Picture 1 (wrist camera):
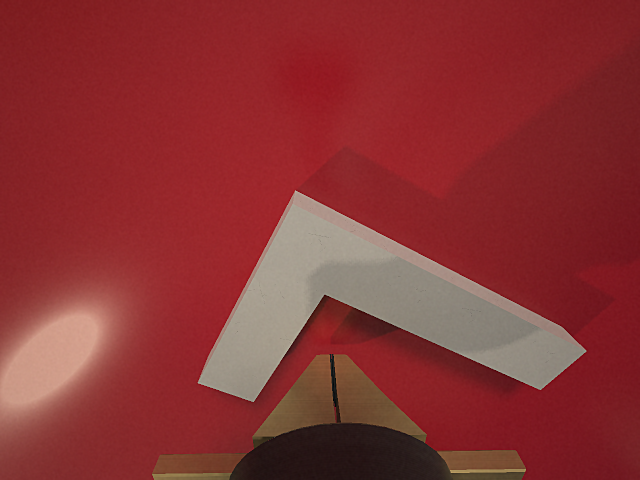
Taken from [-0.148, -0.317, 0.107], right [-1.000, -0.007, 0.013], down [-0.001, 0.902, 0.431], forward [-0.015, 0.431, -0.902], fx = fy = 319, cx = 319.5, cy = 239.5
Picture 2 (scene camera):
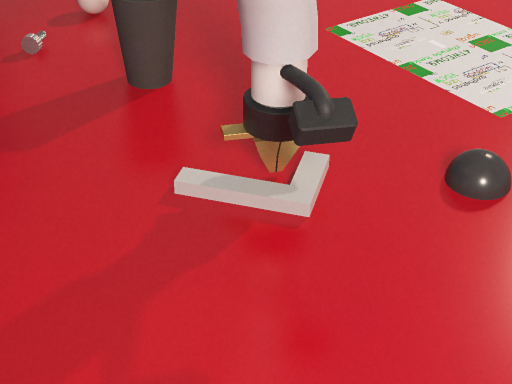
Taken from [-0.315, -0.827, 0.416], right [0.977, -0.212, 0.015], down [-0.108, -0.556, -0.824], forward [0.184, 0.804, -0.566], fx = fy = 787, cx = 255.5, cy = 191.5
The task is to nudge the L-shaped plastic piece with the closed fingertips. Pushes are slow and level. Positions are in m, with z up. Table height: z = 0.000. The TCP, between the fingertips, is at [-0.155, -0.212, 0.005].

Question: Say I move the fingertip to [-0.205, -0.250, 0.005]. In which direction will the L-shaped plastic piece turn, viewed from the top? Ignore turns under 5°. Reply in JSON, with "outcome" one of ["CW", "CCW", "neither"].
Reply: {"outcome": "CCW"}

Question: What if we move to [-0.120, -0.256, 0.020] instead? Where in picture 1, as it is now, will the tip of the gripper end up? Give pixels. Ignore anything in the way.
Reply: [226, 292]
